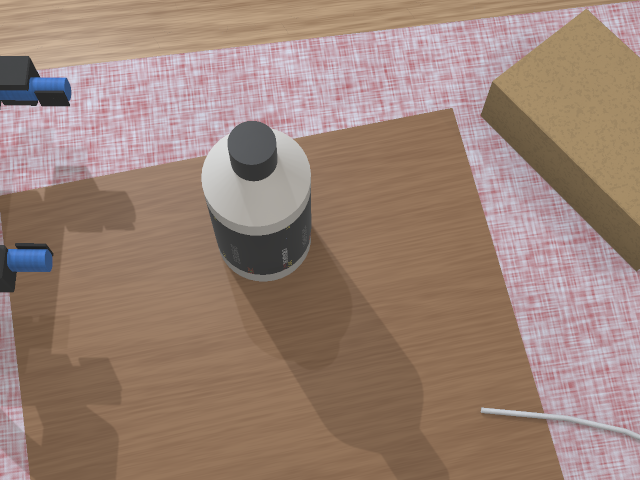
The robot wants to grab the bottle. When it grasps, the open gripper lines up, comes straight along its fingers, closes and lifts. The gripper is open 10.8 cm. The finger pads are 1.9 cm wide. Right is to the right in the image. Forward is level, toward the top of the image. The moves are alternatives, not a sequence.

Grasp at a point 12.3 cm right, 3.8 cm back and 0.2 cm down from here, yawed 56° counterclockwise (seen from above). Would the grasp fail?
Yes

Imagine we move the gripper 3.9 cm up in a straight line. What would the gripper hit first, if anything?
Nothing

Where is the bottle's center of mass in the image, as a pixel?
(259, 203)

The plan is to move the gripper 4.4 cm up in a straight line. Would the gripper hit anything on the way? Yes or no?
No
